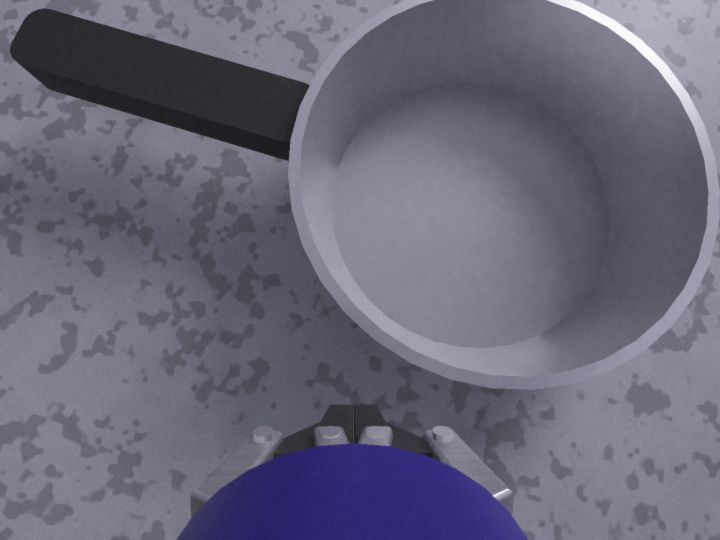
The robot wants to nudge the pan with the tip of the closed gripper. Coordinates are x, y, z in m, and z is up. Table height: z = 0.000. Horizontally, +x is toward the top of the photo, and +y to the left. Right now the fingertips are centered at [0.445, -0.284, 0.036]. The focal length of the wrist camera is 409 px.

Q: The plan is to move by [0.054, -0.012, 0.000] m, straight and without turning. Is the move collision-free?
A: No.

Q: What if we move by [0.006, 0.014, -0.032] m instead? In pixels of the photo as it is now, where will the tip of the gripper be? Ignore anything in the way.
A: [313, 405]

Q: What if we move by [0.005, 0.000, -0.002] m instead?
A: [353, 423]

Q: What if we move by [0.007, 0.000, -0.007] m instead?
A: [354, 411]
